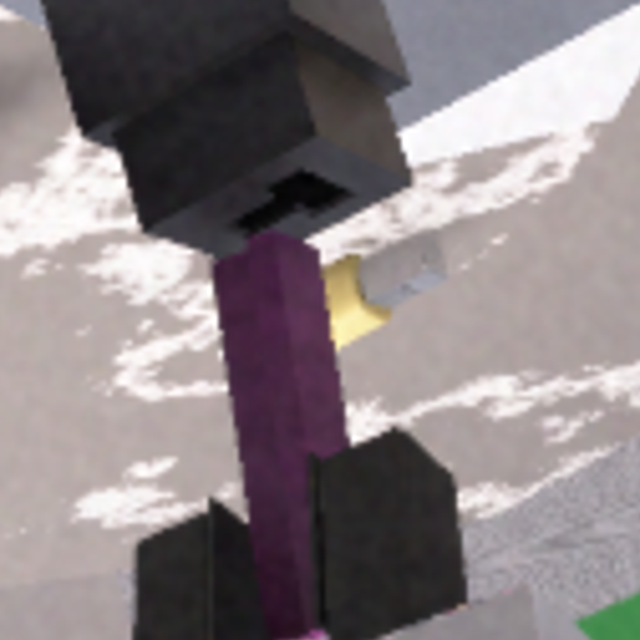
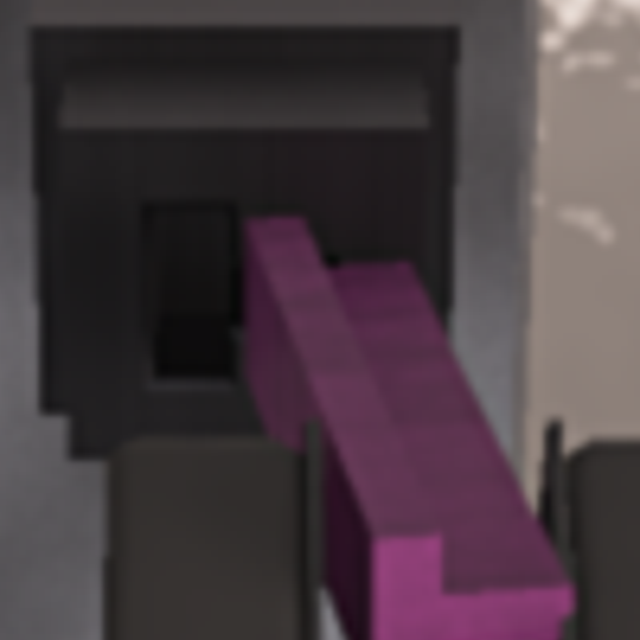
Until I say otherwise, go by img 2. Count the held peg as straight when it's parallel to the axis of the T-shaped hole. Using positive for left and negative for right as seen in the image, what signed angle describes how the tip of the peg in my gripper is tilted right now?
8.8°

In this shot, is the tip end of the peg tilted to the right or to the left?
It's tilted to the left.

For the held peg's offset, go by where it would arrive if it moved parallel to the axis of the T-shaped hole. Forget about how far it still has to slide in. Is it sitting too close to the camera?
Yes

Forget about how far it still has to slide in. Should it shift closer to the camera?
No

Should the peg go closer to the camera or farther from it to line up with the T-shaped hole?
Farther

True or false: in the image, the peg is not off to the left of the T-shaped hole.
True

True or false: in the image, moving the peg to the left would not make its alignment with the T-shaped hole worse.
True

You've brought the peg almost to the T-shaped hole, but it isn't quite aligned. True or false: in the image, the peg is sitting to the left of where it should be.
False
